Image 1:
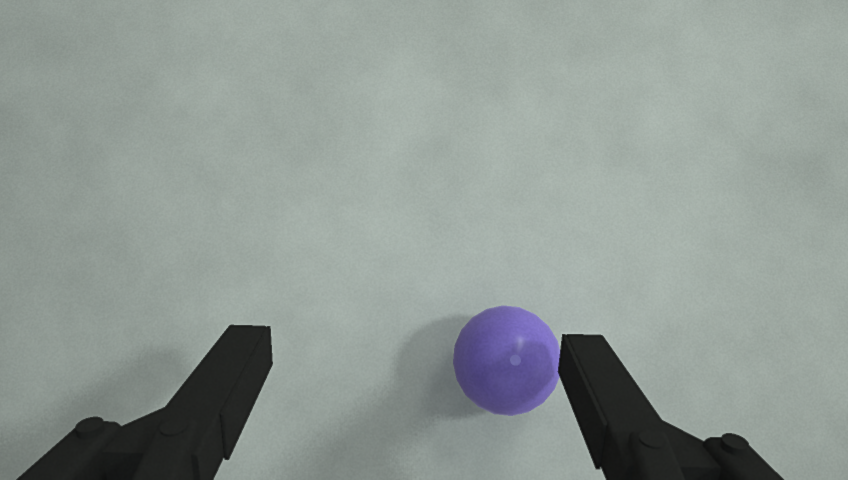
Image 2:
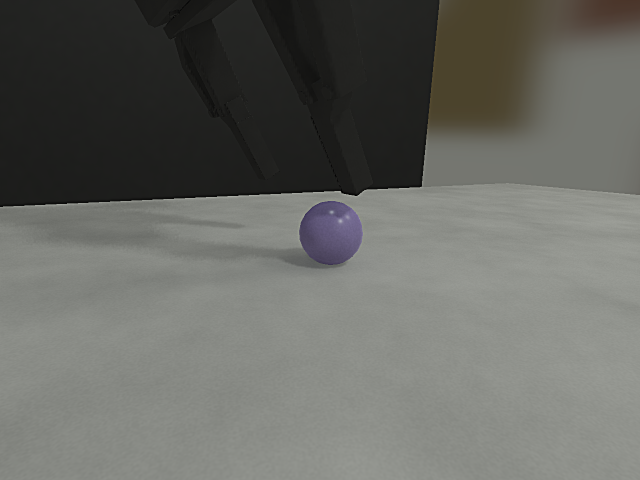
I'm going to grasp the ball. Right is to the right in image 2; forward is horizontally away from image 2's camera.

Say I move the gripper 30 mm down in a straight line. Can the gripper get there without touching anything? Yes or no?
No
